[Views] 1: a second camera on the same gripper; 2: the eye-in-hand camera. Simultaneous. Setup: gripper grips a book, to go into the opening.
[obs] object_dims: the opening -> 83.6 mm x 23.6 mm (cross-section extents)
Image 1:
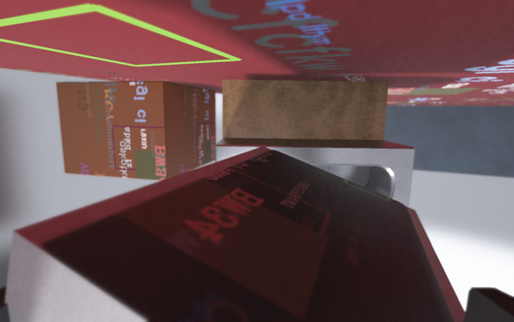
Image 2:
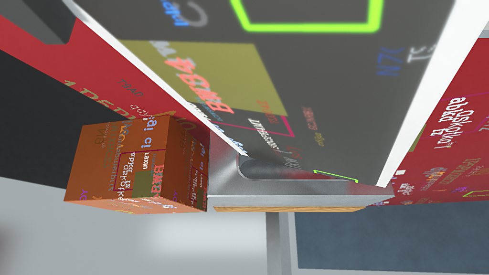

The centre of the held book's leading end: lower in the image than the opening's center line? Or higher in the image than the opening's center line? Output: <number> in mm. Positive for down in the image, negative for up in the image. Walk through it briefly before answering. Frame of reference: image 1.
Leading end at (326, 194), opening at (320, 186)
Gap along the axis ≈ 15.9 mm
Pushed straight in, it lands at (320, 186)
Its miss has a component of 0.4 px down in the image
Scale that way ≈ 1.69 px/mm
Offset = 0.4 / 1.69 = 0.2 mm
=> 0.2

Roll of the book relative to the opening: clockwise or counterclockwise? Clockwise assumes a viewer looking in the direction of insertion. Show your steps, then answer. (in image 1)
Across its leading end, its midline runs from (257, 163) to (406, 229)
Matched to the opening, that would run from (253, 186) to (414, 203)
So it's rolled about 19° clockwise
=> clockwise

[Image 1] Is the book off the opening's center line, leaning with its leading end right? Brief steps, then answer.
Leading end at (326, 194)
50 mm back along its center line: (310, 229)
If it were straight, that would be at (359, 233)
The difference has a component of 47.7 px left
At about 2.76 px/mm, that's 47.7 / 2.76 = 17.3 mm
Its back end leans asin(17.3 / 50) = 20° that way, so its leading end points right
=> yes
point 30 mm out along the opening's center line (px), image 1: (333, 201)
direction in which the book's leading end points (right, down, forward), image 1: [0.34, -0.16, 0.93]
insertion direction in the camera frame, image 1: [0.00, -0.17, 0.99]
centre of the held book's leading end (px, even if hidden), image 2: (310, 152)
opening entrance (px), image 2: (304, 160)
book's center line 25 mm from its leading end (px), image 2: (303, 136)
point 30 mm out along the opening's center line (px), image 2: (316, 143)
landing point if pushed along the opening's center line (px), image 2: (304, 160)
